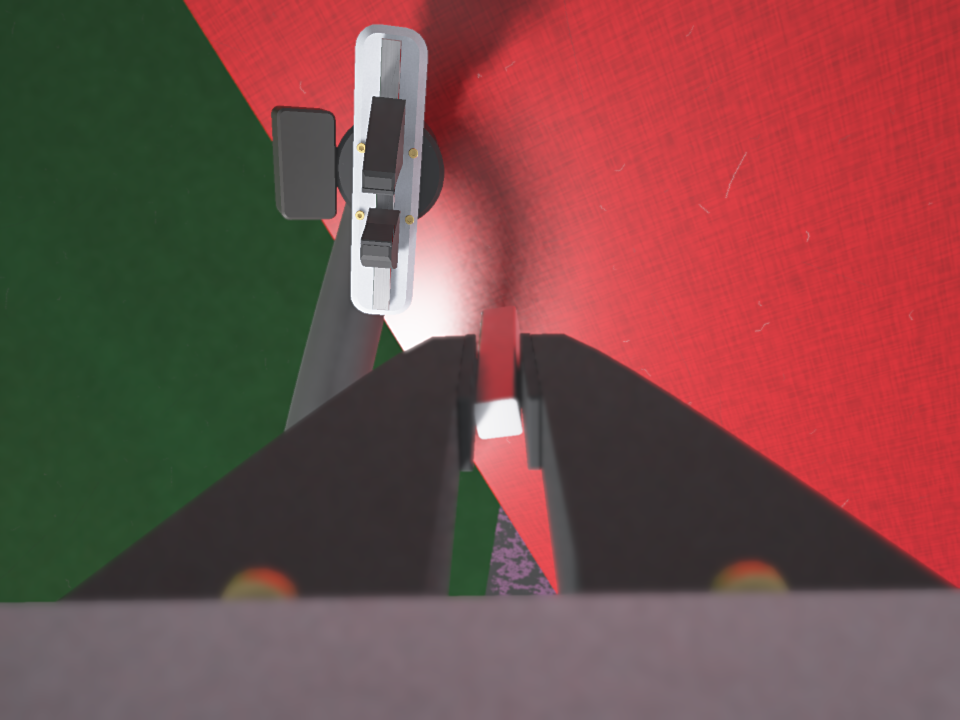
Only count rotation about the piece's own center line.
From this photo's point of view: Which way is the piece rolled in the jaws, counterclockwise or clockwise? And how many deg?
Counterclockwise, 9°
